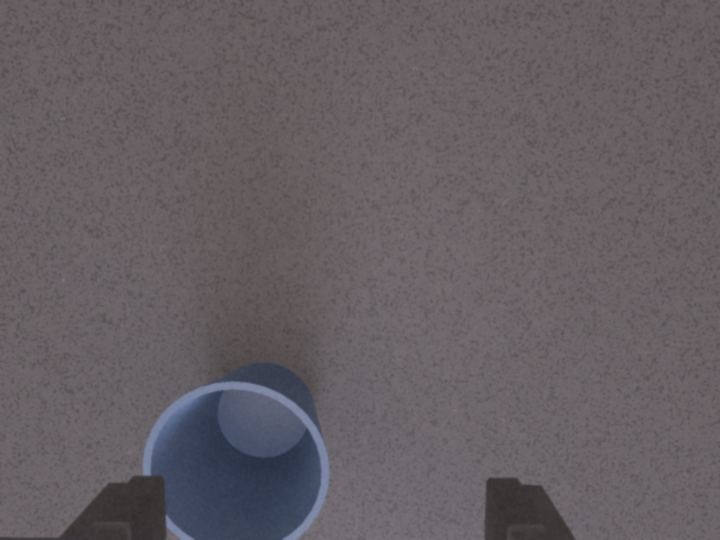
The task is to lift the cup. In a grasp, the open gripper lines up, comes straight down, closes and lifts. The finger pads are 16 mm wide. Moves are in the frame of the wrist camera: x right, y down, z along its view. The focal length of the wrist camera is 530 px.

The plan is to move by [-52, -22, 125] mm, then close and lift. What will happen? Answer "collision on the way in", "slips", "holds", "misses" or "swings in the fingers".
slips

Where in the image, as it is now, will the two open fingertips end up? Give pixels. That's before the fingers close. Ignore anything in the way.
[155, 354] and [326, 354]

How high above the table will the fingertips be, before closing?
35 mm
